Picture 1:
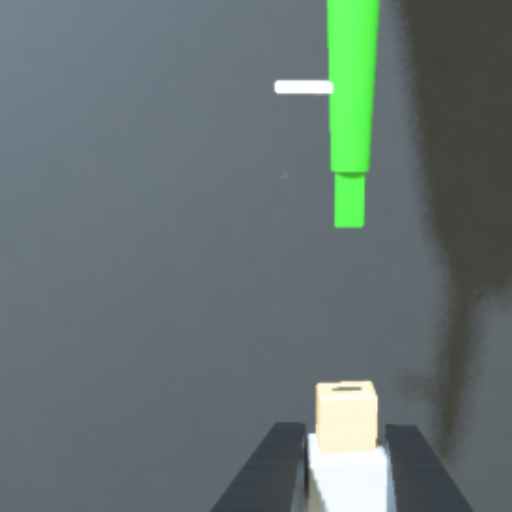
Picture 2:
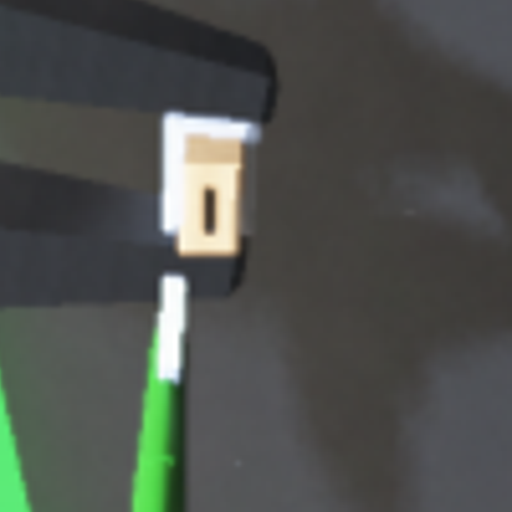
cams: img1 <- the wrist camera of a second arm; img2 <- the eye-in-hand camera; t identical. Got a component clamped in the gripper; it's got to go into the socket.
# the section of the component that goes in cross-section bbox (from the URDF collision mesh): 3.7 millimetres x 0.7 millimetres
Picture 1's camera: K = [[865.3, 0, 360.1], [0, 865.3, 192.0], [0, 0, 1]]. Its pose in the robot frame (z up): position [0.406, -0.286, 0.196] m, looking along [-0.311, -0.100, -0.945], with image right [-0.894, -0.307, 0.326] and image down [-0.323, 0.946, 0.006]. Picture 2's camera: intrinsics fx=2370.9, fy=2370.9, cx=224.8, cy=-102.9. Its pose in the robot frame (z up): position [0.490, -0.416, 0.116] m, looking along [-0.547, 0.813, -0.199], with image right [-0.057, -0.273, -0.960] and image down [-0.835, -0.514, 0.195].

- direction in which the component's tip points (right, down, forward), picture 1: [-0.02, 0.97, 0.24]
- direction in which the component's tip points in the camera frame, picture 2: [0.00, -0.20, 0.98]
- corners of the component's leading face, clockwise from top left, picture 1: (334,225), (363,225), (364,226), (334,227)
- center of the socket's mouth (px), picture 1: (346,389)
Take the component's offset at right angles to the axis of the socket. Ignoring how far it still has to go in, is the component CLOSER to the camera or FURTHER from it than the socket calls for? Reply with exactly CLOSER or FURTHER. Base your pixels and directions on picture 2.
CLOSER
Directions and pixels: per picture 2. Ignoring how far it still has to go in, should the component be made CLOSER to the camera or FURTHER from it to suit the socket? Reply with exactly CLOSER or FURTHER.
FURTHER
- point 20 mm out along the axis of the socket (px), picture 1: (350,249)
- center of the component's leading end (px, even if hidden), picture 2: (171,312)
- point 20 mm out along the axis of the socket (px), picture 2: (207,301)
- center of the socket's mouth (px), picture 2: (209,210)
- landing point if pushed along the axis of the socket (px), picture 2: (178,201)
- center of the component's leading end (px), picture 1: (349,226)
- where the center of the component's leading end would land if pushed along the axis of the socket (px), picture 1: (344,398)
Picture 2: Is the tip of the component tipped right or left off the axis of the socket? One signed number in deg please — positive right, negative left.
0
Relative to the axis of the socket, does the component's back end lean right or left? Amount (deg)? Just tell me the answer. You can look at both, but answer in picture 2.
0 degrees
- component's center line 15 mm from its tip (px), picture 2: (166,397)
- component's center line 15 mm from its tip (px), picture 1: (351,108)
